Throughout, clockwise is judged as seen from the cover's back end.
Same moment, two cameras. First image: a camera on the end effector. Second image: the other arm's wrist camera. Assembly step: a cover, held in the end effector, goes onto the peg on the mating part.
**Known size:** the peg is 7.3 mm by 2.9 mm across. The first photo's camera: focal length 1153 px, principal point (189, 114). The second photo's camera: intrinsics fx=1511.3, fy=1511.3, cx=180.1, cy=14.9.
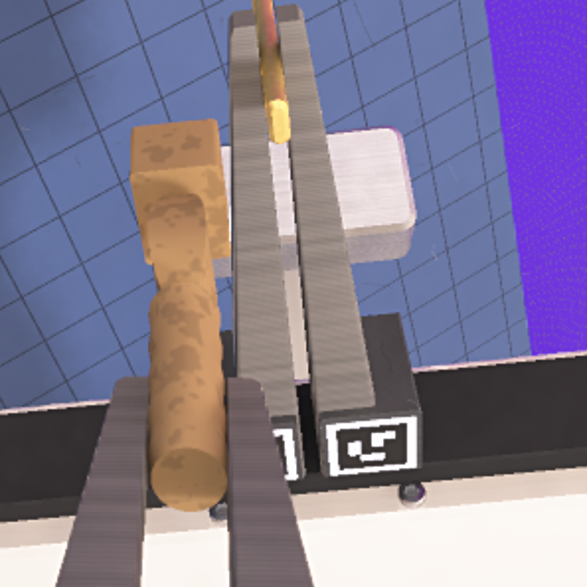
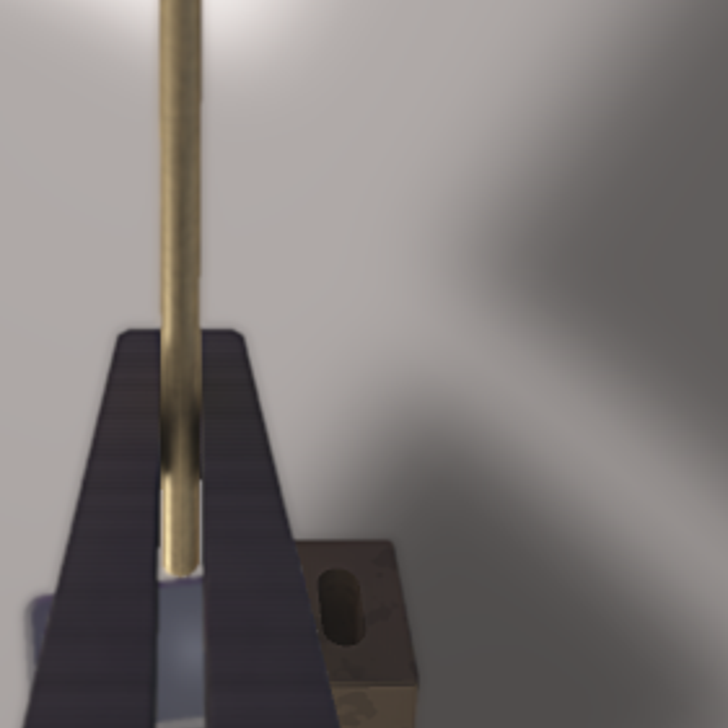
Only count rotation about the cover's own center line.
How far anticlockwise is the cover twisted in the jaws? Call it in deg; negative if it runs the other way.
7
